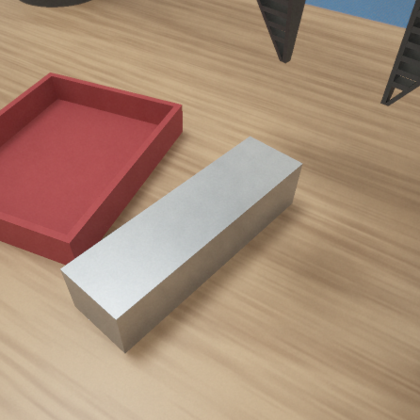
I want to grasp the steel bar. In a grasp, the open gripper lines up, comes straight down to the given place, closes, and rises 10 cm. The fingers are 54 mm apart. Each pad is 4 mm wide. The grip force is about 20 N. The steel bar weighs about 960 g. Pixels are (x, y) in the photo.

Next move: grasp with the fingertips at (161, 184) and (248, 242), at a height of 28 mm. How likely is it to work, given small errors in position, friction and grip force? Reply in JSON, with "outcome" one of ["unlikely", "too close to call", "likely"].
{"outcome": "too close to call"}
